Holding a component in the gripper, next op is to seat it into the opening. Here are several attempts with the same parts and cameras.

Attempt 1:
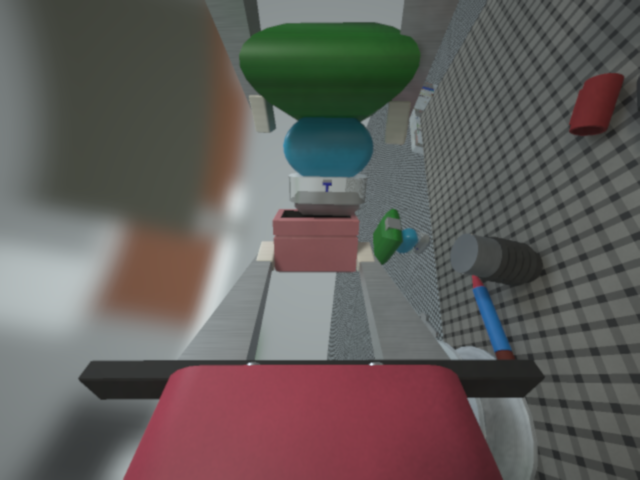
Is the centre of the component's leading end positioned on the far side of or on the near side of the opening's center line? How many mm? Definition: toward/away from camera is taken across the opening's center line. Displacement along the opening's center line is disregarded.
Far side, 0.5 mm

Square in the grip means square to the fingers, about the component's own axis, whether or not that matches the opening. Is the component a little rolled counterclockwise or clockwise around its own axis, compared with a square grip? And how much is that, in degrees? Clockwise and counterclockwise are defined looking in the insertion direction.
Counterclockwise, 17°

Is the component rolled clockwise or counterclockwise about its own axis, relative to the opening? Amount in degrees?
Clockwise, 4°

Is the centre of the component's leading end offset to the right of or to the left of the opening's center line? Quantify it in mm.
Right, 5.5 mm

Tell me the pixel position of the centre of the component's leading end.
(326,212)

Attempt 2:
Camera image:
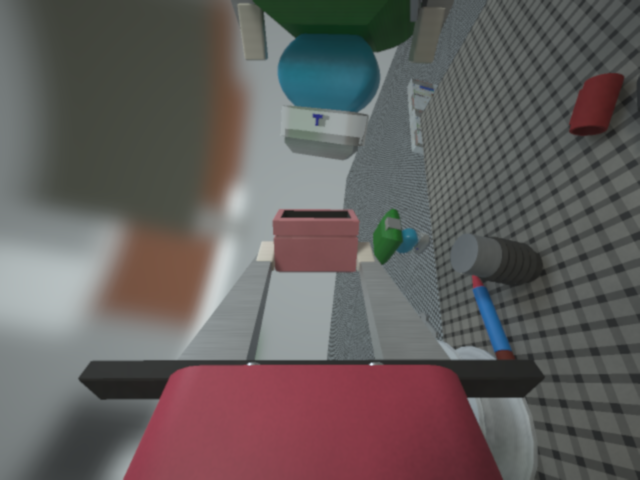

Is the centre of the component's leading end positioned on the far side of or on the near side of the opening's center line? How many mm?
Near side, 2.9 mm

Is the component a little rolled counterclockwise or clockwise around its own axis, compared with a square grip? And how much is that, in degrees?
Clockwise, 19°

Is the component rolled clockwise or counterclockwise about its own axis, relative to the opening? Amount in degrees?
Clockwise, 19°

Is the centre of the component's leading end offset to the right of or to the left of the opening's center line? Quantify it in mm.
Right, 2.0 mm

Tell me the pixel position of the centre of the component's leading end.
(320,155)

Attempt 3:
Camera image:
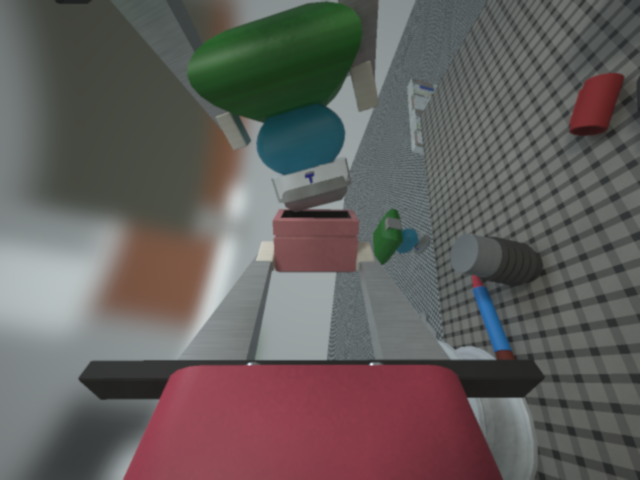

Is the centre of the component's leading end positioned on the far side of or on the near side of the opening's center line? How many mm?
Far side, 1.9 mm

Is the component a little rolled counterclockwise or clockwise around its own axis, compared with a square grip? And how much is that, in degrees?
Counterclockwise, 15°

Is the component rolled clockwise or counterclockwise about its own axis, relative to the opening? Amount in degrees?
0°

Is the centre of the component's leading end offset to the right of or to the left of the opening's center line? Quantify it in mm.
Right, 1.1 mm

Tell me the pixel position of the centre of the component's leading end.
(318,203)

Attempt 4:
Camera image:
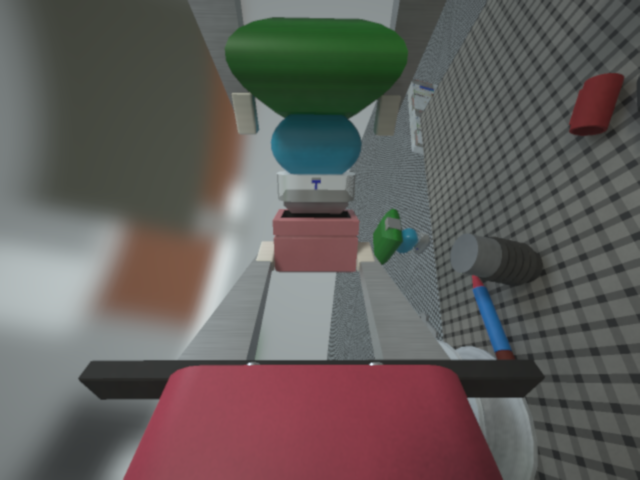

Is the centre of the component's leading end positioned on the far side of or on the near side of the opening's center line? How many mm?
0.0 mm

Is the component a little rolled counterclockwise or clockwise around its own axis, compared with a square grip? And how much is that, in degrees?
0°

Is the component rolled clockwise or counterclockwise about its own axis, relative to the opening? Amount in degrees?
0°

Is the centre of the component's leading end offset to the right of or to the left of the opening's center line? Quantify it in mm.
0.0 mm

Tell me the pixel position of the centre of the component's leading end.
(316,210)

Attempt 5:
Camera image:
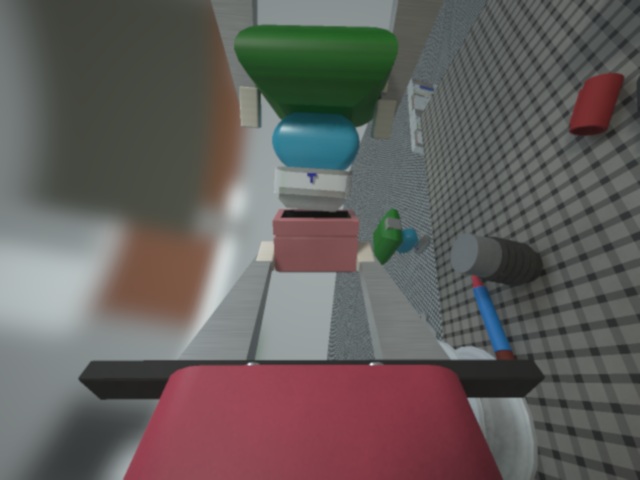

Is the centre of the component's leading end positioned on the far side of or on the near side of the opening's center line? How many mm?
Near side, 2.3 mm

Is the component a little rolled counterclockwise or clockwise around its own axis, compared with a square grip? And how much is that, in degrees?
Clockwise, 6°

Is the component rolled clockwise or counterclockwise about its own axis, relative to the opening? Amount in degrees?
Clockwise, 6°

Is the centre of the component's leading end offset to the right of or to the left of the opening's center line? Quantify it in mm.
Left, 2.0 mm

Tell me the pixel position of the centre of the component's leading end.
(311,209)

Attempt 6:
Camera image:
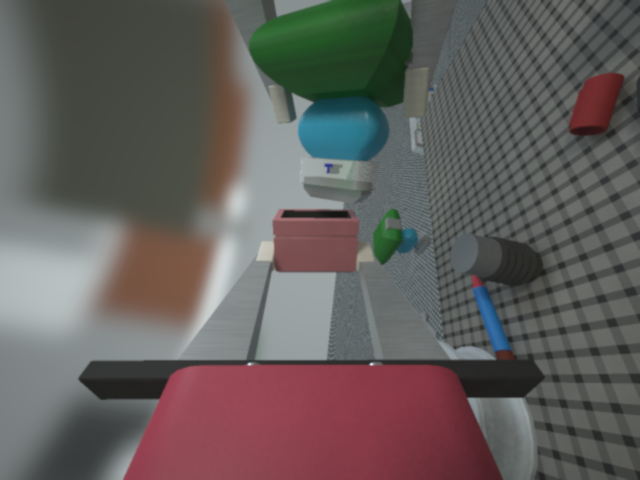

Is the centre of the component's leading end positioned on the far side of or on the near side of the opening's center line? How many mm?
Near side, 1.6 mm

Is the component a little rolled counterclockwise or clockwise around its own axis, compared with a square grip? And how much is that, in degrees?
Clockwise, 7°

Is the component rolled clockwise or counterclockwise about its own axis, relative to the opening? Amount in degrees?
Clockwise, 34°

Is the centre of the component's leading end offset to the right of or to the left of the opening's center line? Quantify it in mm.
Right, 9.6 mm

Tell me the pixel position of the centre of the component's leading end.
(335,199)

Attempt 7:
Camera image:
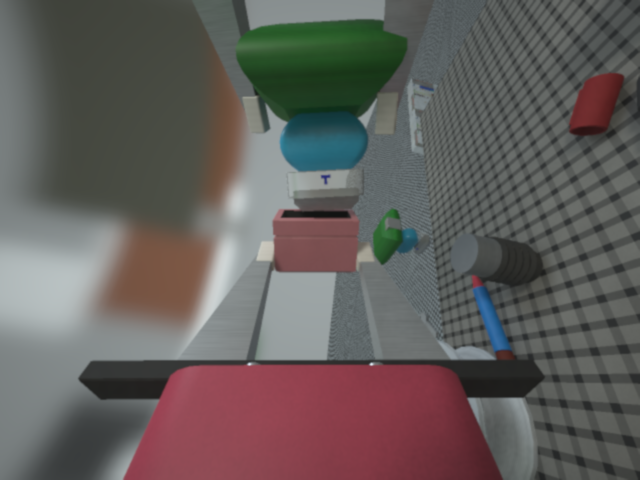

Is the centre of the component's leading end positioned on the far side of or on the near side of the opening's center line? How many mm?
Near side, 0.2 mm

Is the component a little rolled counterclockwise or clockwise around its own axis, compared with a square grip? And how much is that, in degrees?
Counterclockwise, 17°

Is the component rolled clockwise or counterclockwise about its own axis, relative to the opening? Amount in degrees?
Clockwise, 1°

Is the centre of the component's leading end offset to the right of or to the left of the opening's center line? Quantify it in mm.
Right, 5.2 mm

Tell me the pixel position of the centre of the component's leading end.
(326,208)

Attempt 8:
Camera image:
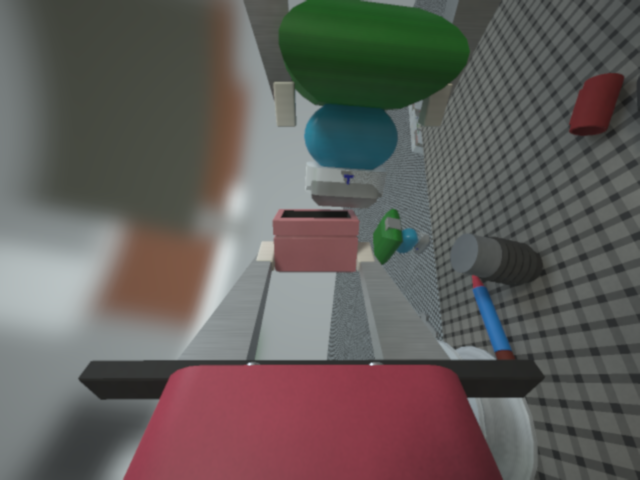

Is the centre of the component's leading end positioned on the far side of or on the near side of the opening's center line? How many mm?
Near side, 0.1 mm

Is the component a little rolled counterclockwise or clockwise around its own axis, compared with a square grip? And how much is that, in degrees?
0°

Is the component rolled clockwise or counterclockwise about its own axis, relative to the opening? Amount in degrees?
Counterclockwise, 3°

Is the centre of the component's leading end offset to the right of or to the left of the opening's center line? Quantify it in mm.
Right, 12.7 mm

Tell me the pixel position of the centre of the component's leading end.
(341,204)
